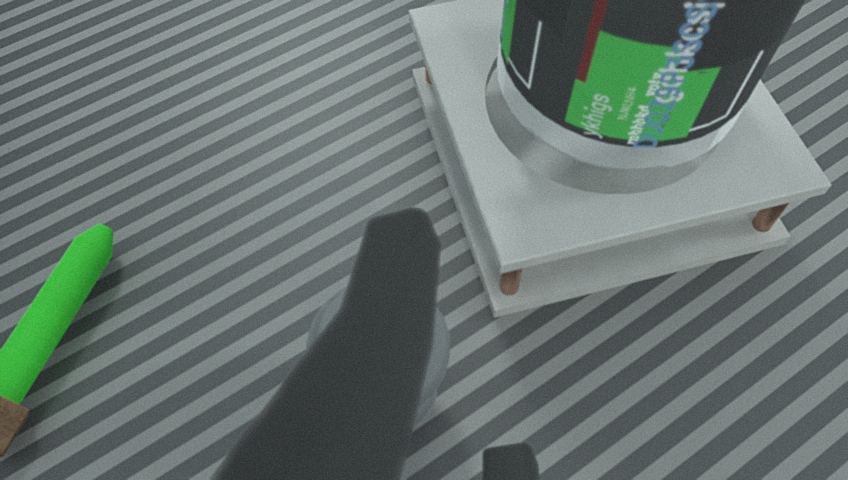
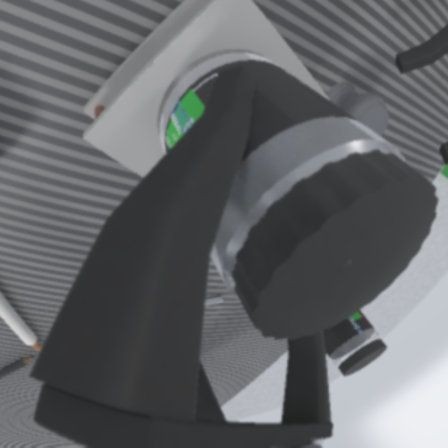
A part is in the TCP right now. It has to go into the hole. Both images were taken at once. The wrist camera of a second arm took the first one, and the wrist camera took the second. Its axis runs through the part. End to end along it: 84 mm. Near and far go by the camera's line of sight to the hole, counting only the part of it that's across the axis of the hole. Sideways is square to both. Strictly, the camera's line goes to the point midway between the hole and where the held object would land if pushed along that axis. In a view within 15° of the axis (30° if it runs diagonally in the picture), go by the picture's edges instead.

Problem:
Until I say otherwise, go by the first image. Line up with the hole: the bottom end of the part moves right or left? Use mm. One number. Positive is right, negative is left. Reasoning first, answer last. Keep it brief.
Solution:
Leading end at (616, 76), hole at (603, 96)
Gap along the axis ≈ 7.0 mm
Pushed straight in, it lands at (611, 95)
Its miss has a component of 7.5 px right
Scale that way ≈ 3.97 px/mm
Offset = 7.5 / 3.97 = 1.9 mm
Final answer: -1.9

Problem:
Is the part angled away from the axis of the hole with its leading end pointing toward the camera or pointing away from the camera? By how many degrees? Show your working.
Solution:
If it were straight, the part would be seen about 45° from end-on
It's seen about 44° from end-on
Its back end leans 45 - 44 = 1° toward the camera, so its leading end points away from the camera
Final answer: Away, 1°

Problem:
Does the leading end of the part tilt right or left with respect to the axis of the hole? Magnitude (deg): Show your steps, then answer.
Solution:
Leading end at (616, 76)
20 mm back along its center line: (636, 15)
If it were straight, that would be at (634, 13)
The difference has a component of 2.3 px right
At about 4.55 px/mm, that's 2.3 / 4.55 = 0.5 mm
Its back end leans asin(0.5 / 20) = 1° that way, so its leading end points left
Final answer: Left, 1°
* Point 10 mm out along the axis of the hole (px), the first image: (611, 68)
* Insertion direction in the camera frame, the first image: [0.03, 0.51, 0.86]
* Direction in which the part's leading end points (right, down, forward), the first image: [0.01, 0.49, 0.87]
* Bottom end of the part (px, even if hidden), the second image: (230, 120)
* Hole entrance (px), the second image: (226, 116)
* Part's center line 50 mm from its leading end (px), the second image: (290, 194)
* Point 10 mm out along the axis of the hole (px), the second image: (235, 127)
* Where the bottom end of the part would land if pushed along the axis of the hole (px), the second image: (224, 113)

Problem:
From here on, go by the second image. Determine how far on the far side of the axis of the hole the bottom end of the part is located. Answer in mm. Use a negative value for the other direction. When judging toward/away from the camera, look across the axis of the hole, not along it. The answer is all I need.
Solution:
-2.1

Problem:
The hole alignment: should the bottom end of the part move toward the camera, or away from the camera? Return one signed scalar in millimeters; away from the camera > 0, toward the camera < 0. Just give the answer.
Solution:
2.1
